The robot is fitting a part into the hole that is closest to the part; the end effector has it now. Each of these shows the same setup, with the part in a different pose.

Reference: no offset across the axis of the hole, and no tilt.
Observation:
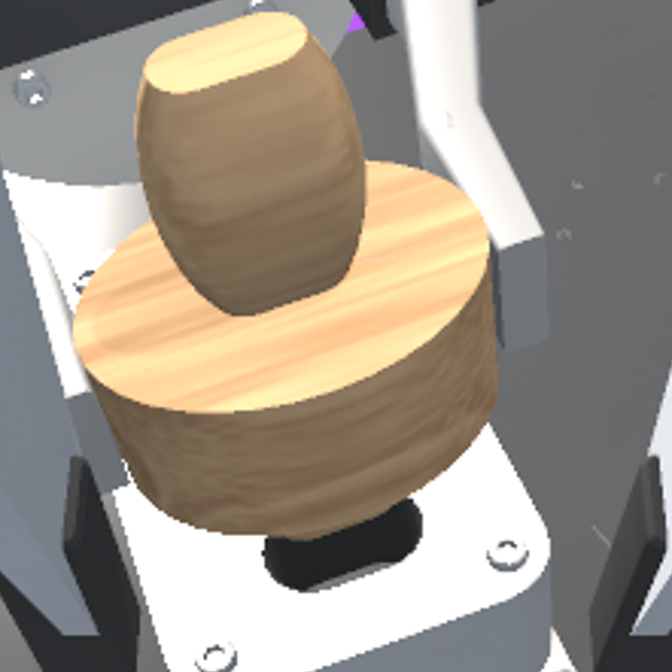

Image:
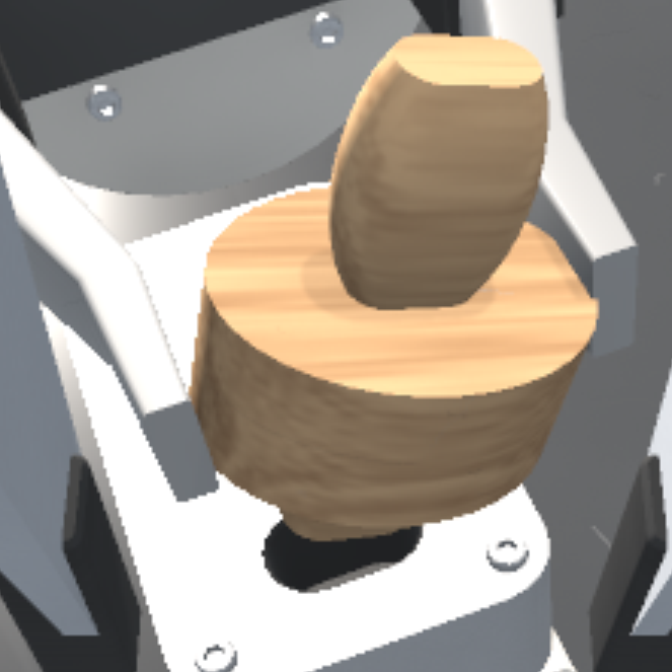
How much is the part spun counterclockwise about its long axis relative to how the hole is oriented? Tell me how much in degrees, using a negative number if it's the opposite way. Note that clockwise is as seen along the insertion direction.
-2
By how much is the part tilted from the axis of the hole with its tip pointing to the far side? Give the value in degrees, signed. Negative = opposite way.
-1
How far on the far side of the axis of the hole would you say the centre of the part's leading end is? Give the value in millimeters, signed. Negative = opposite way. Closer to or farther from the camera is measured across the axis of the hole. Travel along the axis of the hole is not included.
1.5
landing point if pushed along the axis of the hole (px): (348, 526)

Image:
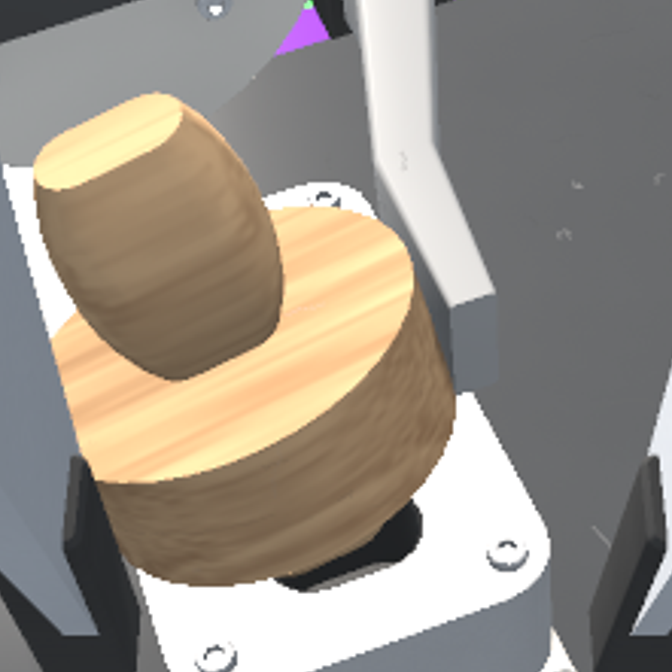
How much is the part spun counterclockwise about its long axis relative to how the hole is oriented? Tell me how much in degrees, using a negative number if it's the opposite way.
0
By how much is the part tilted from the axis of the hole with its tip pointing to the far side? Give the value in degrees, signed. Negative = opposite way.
0
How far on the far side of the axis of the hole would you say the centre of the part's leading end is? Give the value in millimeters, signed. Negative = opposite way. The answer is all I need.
-1.1
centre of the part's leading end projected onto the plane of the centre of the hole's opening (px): (326, 549)

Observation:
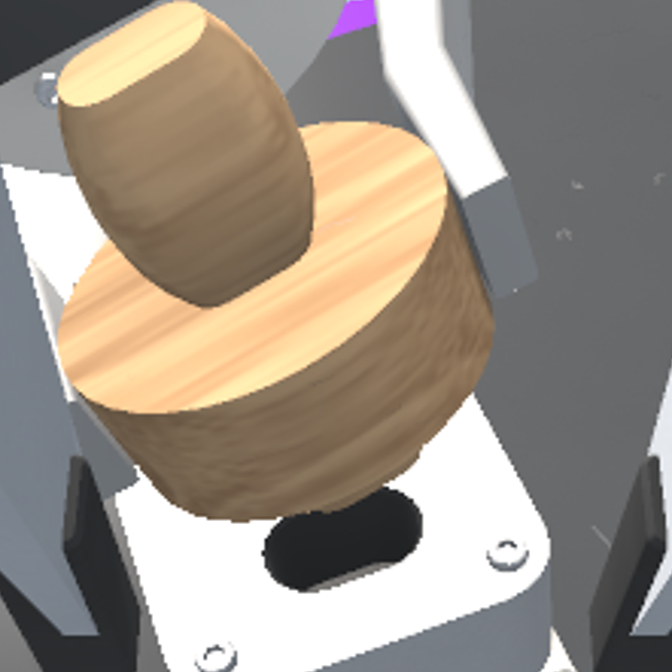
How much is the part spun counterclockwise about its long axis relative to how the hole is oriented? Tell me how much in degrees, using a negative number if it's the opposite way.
4
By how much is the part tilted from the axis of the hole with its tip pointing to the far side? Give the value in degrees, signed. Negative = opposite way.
1
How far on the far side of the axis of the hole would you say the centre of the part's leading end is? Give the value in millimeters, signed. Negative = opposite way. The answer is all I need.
2.5
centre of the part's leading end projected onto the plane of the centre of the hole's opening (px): (370, 514)

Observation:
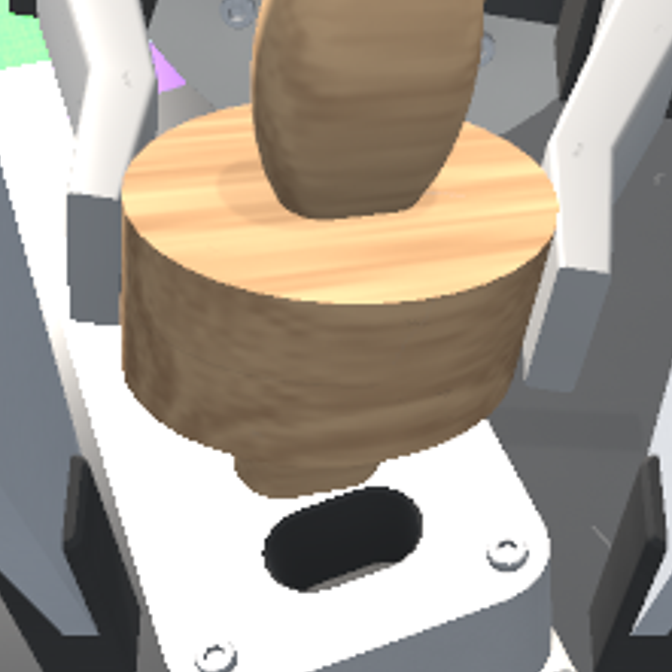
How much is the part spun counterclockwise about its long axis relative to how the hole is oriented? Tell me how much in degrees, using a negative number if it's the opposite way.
3
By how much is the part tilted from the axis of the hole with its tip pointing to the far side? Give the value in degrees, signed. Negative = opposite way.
-4
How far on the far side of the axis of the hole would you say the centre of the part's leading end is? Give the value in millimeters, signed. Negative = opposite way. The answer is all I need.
-2.0
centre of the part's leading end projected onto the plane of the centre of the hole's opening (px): (330, 555)

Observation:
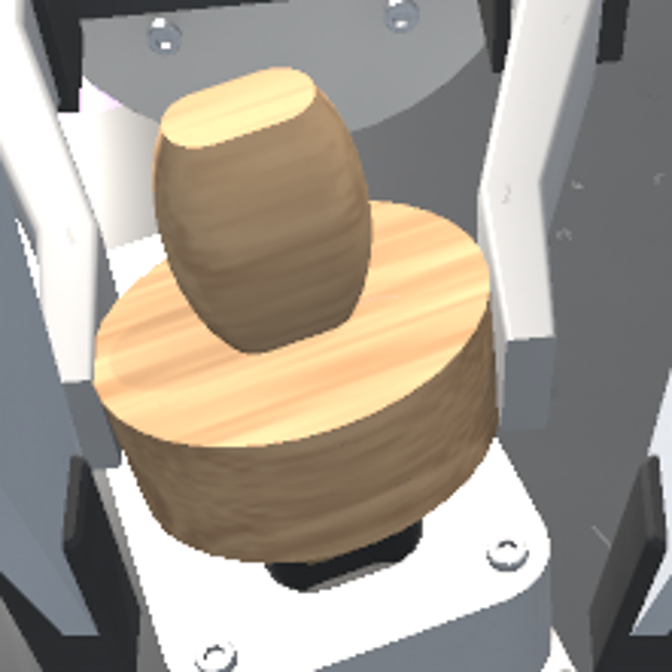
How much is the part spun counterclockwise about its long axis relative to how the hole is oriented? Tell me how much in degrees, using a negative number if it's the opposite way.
0
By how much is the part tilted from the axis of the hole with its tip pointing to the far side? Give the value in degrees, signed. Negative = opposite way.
0
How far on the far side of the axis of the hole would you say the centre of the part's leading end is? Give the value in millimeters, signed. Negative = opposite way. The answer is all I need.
1.0
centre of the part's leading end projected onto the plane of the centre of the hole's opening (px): (342, 531)
